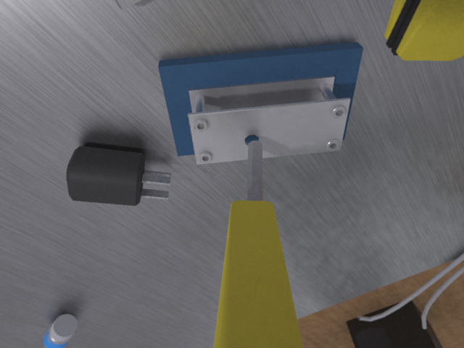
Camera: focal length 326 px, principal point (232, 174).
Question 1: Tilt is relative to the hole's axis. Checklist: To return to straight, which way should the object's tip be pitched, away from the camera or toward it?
The tip should be pitched 7° away from the camera.
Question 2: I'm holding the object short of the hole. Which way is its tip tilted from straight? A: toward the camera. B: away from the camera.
A
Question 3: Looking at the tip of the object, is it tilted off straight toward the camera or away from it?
Toward
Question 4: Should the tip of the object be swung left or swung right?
It should be swung left.
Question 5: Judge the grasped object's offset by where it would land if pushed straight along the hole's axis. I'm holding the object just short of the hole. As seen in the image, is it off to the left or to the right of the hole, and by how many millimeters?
To the right, 1 mm
